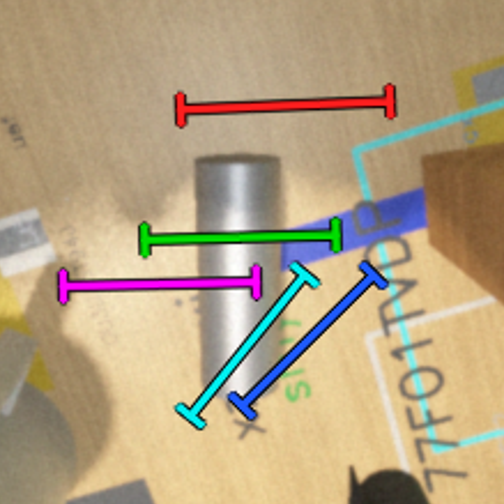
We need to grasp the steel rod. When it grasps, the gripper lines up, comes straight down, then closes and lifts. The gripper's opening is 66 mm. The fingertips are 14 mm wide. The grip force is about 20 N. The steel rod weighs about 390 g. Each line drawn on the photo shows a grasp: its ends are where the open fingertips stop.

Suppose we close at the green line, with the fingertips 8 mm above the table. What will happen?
It's held firmly, and lifts cleanly.
